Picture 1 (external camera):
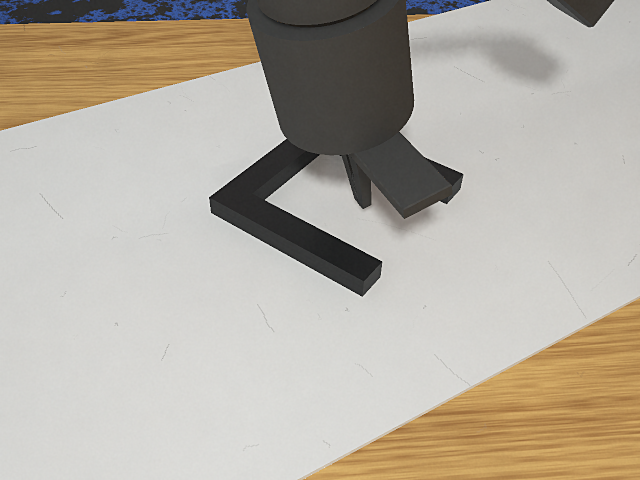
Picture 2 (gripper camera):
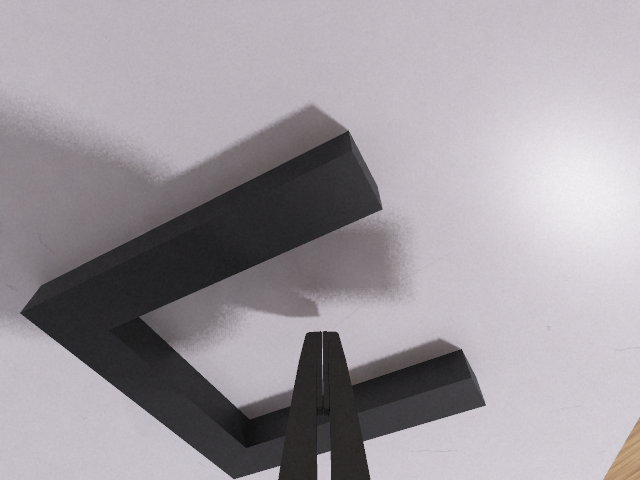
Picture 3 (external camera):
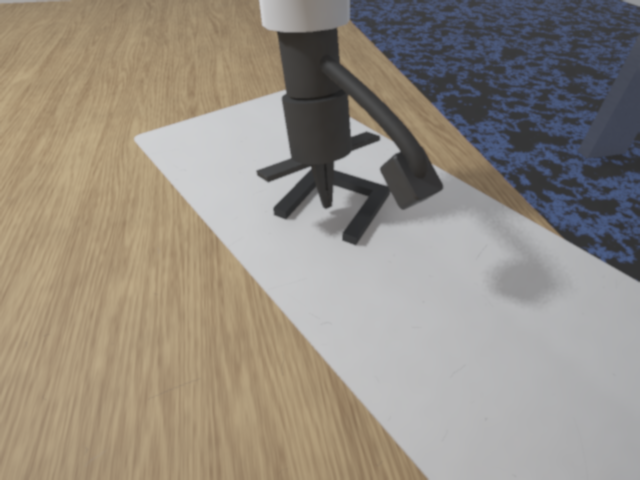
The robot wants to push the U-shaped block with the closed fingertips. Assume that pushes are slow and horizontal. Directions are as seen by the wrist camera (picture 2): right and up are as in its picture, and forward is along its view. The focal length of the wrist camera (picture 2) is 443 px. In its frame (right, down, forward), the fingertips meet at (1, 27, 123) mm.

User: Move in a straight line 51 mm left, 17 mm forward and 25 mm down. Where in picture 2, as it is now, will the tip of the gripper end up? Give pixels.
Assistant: (162, 403)

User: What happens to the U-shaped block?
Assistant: It slides along with almost no turn.
